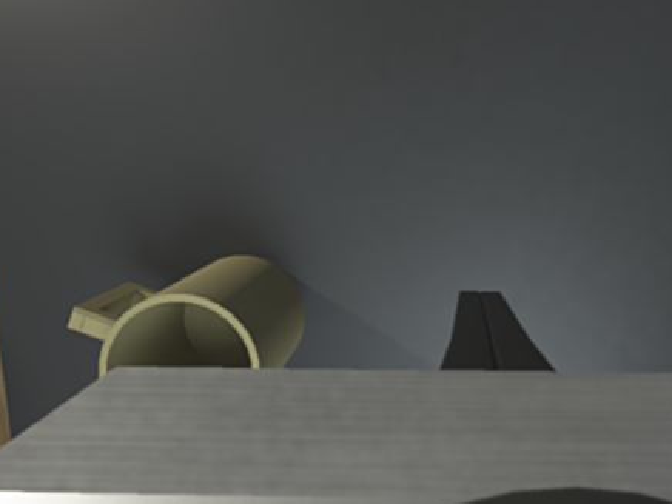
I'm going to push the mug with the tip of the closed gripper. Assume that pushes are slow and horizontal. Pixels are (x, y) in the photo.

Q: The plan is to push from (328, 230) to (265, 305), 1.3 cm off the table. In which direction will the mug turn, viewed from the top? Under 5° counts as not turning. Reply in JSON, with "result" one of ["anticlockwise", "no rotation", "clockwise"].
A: {"result": "clockwise"}
